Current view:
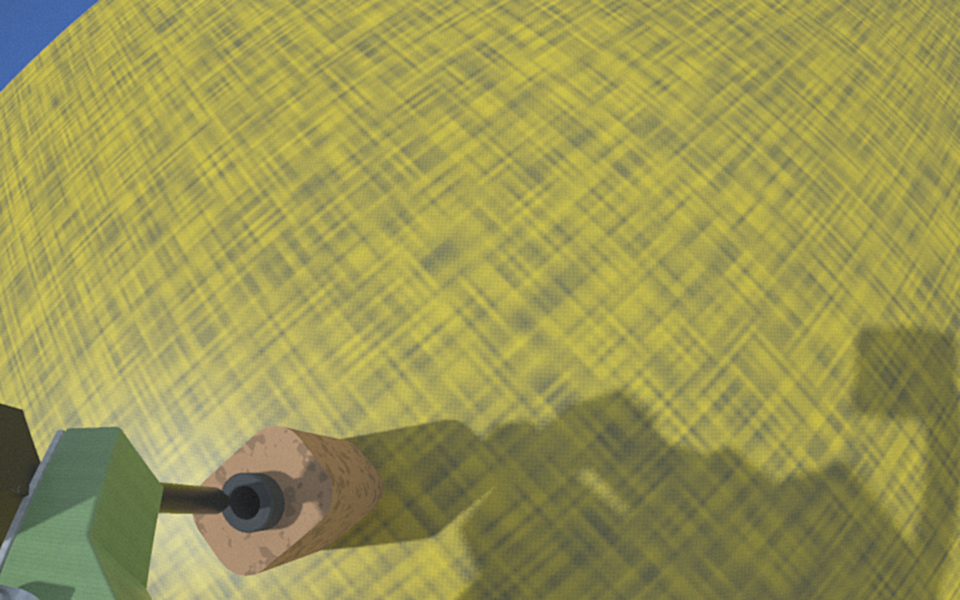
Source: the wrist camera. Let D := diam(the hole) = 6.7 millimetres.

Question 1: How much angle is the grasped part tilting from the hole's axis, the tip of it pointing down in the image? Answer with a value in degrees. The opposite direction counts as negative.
3
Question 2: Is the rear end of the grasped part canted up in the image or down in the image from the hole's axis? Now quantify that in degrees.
up, 3°
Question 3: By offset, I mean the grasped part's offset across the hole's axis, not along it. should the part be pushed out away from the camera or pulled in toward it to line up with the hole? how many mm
pulled in toward the camera, 3.7 mm
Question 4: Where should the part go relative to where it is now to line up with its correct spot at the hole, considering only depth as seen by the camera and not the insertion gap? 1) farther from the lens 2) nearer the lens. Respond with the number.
2
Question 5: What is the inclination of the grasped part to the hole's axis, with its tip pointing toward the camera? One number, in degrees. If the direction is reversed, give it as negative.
4
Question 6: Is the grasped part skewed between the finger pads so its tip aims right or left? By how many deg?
right, 6°
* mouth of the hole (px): (244, 502)
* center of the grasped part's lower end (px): (223, 501)
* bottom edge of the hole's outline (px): (246, 519)
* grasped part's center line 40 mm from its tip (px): (65, 488)
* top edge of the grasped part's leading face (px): (223, 493)
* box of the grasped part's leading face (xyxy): [217, 493, 230, 508]
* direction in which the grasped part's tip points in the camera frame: [0.13, 0.34, 0.93]
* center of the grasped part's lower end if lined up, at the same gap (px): (240, 503)
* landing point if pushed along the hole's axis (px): (228, 500)
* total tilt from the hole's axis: 5°
